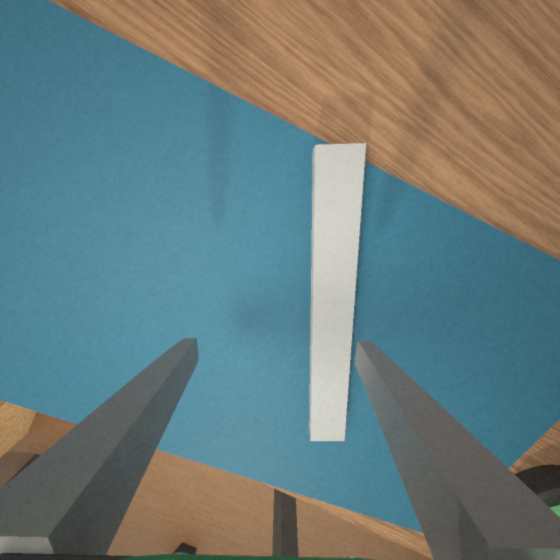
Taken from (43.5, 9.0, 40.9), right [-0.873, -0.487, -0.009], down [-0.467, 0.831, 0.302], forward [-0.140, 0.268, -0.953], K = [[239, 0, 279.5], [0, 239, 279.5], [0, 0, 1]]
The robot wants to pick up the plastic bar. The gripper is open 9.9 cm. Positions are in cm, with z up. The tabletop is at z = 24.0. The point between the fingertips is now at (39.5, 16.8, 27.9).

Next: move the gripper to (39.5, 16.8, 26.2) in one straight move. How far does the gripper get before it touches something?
All the way

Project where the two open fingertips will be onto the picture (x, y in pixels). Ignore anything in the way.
(206, 334) and (348, 336)
